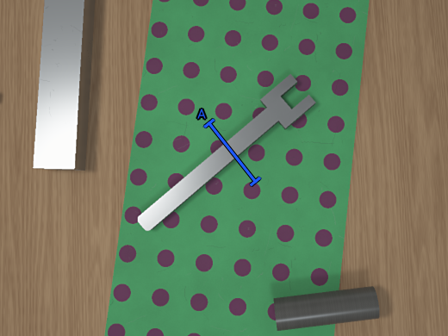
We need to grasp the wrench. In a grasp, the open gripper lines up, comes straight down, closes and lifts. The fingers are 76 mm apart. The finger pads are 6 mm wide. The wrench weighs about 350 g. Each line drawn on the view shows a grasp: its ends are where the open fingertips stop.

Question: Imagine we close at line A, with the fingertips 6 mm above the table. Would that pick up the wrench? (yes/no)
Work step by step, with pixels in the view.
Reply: Open fingertips: [209, 123] and [255, 181]
Way in: clear.
The fingers overlap it by 4 mm from their tips.
Width at the pads: 17 mm
Once gripped, the pads press on it head-on.
Weight: about 350 g
Center of mass: [231, 150], 1 mm horizontally from the middle of where it's gripped
The pads can hold that.
Answer: yes
